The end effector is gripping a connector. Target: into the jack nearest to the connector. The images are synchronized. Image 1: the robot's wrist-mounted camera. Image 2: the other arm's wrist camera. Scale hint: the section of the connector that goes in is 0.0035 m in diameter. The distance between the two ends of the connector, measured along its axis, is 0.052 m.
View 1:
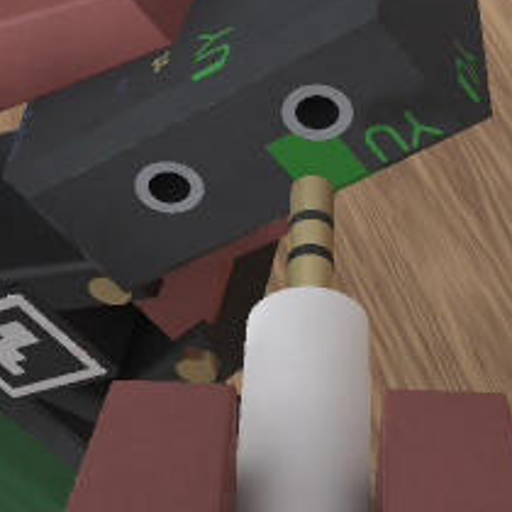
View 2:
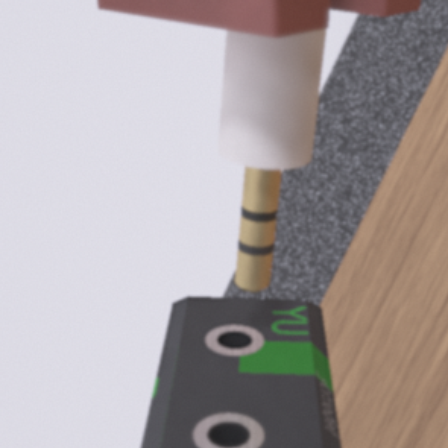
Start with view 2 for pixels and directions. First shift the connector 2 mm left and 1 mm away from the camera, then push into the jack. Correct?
No. Swing the connector's back end 3° left, pivoting on its leading end. Then make that move, and guide it straight in.
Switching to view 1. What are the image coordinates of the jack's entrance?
(317, 112)
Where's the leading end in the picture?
(312, 186)
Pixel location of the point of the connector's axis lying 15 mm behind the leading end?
(307, 338)
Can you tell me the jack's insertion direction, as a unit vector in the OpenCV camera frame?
[-0.01, -0.55, 0.84]
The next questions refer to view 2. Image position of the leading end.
(251, 286)
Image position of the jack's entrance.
(234, 340)
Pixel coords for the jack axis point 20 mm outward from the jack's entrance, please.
(240, 156)
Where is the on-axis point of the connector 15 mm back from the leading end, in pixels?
(265, 142)
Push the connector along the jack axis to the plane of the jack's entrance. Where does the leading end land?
(249, 347)
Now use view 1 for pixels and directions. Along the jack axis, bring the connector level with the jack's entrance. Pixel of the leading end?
(315, 130)
